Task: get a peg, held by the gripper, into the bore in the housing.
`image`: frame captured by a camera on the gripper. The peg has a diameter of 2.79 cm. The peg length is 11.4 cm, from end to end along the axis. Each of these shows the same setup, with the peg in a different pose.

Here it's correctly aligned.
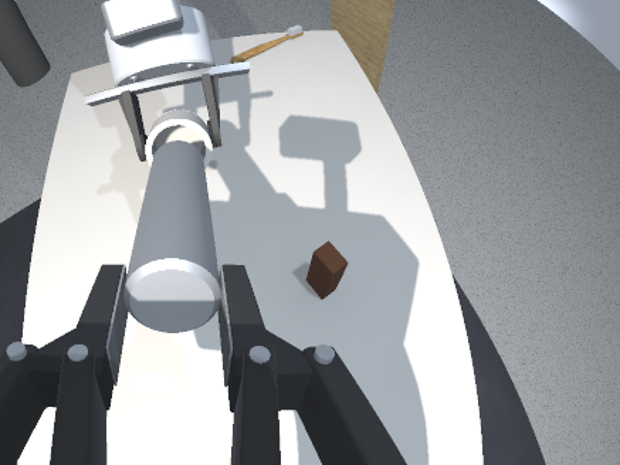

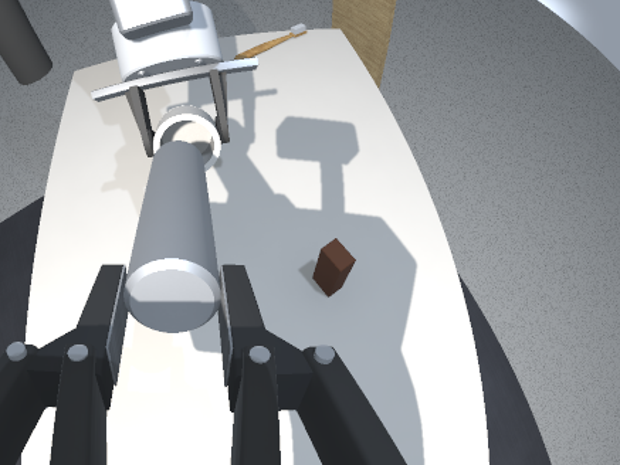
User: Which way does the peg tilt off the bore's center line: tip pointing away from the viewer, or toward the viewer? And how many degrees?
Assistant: 0°
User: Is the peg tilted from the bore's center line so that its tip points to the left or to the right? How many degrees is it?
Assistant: 0°

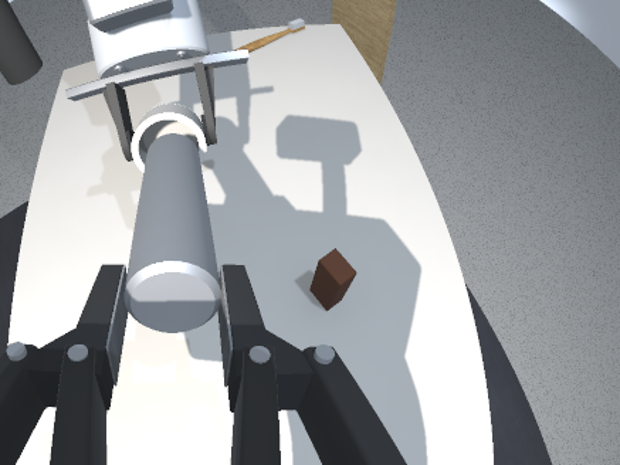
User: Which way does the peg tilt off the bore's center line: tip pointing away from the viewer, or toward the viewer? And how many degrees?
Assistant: Toward, 2°
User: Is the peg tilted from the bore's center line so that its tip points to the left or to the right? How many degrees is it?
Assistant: Left, 2°

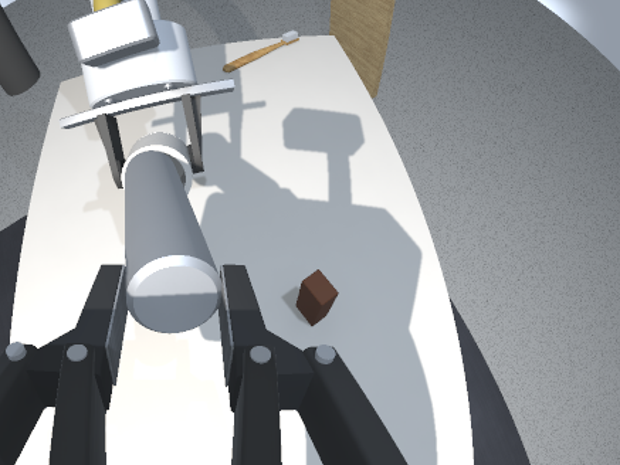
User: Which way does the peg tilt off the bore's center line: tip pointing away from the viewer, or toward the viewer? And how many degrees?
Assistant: Away, 5°
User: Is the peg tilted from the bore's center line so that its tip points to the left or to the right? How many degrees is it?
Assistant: Left, 7°

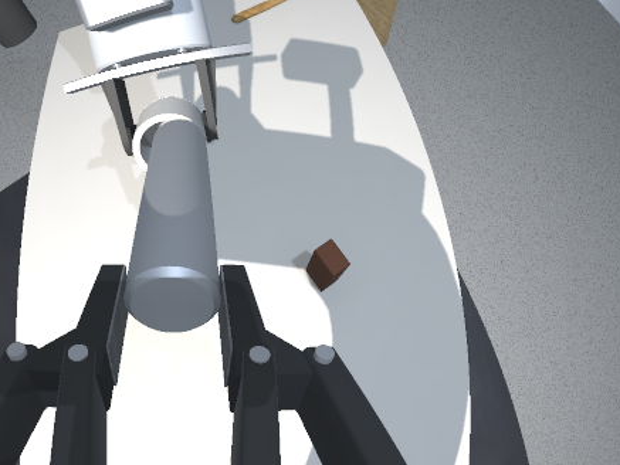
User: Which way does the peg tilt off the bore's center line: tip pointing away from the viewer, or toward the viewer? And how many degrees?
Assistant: Away, 2°
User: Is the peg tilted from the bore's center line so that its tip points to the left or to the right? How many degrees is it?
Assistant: Right, 1°

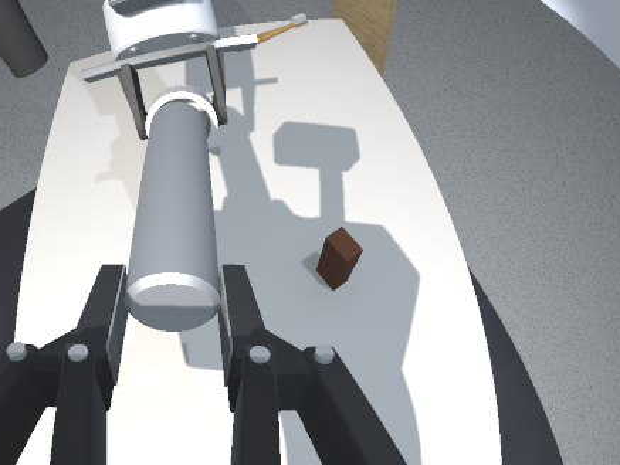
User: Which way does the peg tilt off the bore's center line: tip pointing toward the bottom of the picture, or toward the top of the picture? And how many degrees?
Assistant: Up, 13°
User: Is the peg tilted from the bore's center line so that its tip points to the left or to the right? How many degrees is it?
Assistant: 0°

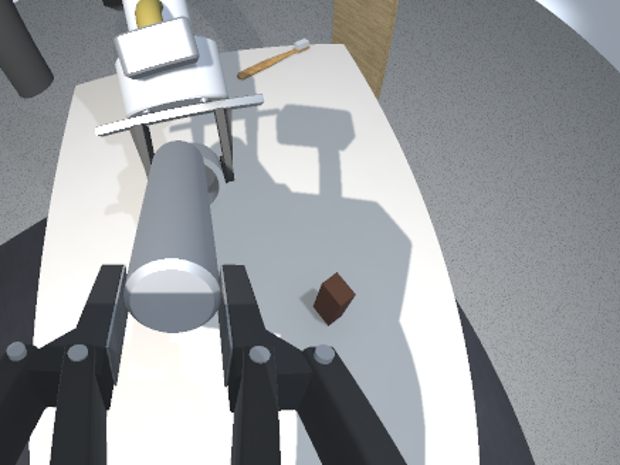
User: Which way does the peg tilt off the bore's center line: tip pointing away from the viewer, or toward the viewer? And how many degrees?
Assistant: 0°
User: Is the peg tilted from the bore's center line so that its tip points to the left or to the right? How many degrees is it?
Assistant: 0°

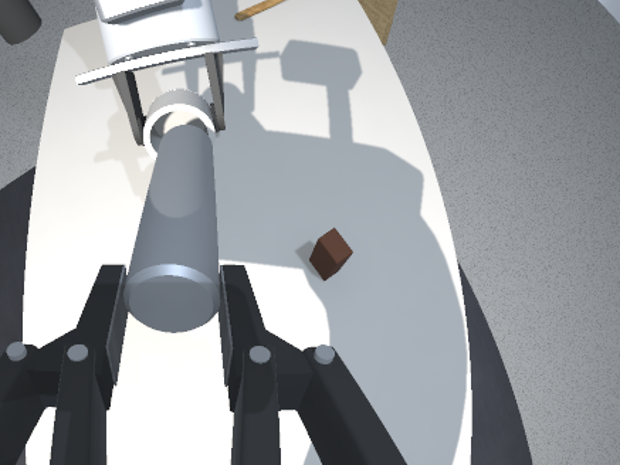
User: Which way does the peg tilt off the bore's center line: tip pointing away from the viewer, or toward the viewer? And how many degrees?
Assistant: Away, 4°
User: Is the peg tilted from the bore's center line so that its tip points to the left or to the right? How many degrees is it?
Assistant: Right, 2°
